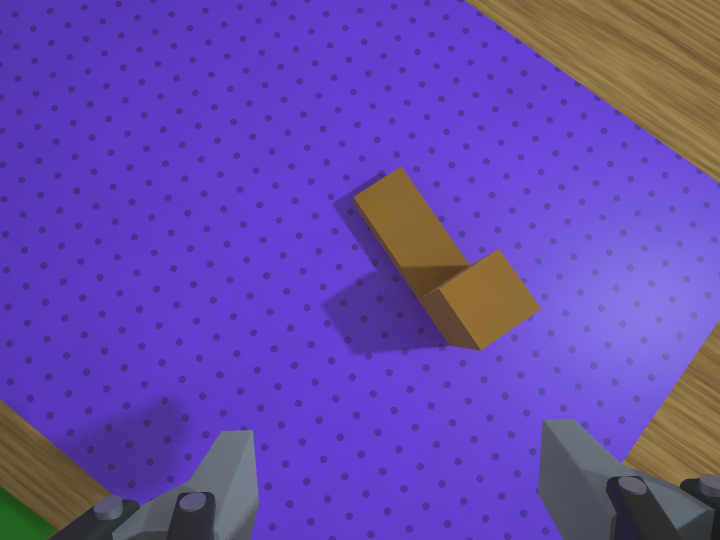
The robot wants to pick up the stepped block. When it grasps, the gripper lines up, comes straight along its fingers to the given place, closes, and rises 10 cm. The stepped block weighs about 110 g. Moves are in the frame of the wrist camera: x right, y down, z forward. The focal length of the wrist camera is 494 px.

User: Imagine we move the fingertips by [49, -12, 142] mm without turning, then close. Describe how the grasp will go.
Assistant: It slips out as the fingers close.
